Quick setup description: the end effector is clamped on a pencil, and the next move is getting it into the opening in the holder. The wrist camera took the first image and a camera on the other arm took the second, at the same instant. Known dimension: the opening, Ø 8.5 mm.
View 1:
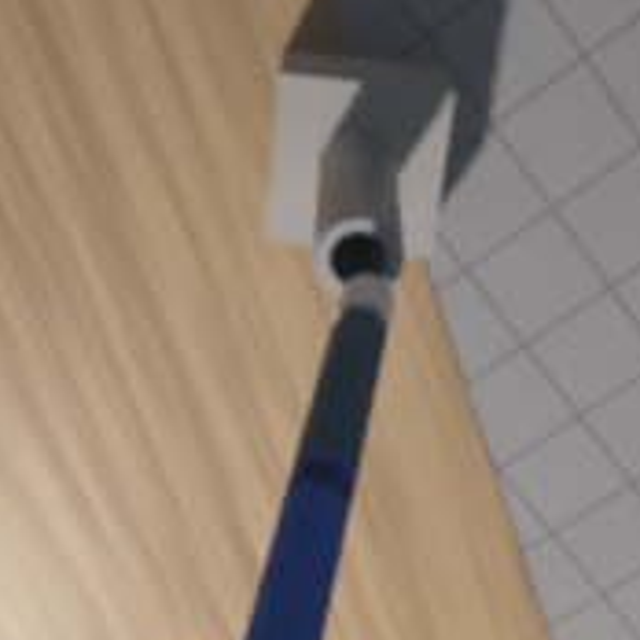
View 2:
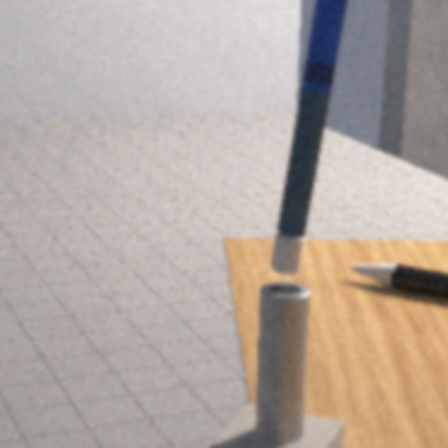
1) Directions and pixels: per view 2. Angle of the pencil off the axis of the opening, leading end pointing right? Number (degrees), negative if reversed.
-8
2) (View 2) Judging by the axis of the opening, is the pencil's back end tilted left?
No
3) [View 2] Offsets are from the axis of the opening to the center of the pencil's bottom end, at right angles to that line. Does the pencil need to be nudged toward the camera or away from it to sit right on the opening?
Toward it
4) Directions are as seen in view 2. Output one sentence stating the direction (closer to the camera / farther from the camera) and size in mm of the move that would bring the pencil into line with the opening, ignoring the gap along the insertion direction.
Move it 4 mm closer to the camera.
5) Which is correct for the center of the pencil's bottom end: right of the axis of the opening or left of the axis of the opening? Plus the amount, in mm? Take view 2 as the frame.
0 mm
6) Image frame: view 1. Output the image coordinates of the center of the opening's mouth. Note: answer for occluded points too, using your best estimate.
(358, 259)
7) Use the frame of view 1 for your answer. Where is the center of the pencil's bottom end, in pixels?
(368, 296)
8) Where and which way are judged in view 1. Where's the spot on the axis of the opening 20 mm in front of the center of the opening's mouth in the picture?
(359, 317)
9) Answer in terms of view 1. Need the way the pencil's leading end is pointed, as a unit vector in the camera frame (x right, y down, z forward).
[0.13, -0.57, 0.81]
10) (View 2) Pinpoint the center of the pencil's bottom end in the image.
(283, 271)
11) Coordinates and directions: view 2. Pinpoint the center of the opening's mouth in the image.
(284, 289)
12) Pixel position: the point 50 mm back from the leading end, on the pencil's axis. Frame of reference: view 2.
(319, 72)
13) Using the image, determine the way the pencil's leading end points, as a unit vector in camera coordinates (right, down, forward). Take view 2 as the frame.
[-0.18, 0.92, 0.36]
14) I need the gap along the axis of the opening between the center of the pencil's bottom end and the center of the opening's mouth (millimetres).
3 mm
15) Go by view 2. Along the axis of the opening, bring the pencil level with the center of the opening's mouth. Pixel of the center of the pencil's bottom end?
(283, 283)
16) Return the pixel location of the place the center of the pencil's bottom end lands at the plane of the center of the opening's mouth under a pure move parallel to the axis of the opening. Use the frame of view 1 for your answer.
(368, 287)
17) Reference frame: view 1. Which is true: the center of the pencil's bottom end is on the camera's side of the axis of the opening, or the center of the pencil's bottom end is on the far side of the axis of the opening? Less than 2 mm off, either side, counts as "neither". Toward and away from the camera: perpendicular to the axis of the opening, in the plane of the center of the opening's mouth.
Far side
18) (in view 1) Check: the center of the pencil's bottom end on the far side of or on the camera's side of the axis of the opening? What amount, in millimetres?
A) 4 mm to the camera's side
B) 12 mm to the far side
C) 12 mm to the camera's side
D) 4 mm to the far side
D
